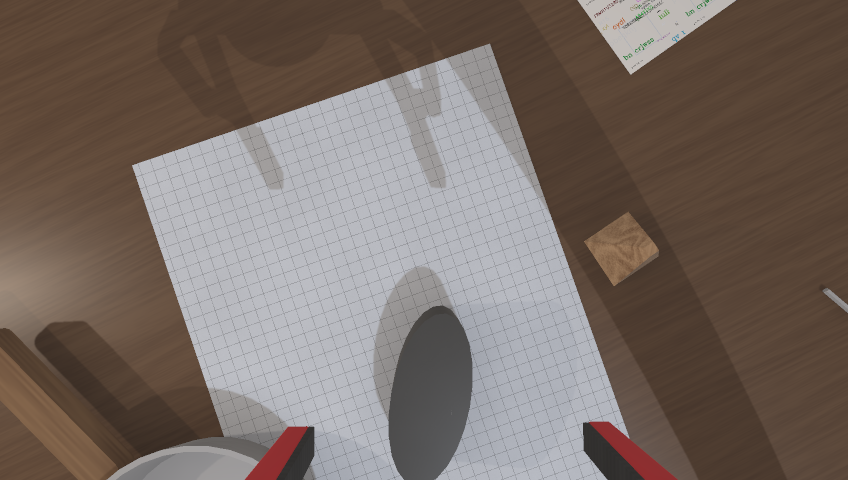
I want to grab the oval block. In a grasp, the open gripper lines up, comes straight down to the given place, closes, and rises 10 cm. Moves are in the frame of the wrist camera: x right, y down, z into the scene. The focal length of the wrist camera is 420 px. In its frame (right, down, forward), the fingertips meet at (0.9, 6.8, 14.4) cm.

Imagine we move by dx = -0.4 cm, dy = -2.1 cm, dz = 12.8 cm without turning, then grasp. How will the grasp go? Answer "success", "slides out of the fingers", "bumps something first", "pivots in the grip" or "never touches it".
slides out of the fingers

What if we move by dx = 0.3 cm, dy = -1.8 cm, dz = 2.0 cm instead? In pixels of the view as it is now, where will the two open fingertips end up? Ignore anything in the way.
(336, 370) and (571, 367)

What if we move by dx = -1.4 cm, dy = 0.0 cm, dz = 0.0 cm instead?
(274, 440) and (543, 436)

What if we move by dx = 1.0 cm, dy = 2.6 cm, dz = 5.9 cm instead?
(366, 436) and (556, 433)

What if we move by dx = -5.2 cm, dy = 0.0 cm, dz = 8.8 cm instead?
(261, 364) and (428, 362)

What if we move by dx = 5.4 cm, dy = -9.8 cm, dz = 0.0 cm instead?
(473, 153) and (739, 151)

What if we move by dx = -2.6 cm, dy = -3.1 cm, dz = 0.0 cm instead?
(240, 348) and (508, 345)
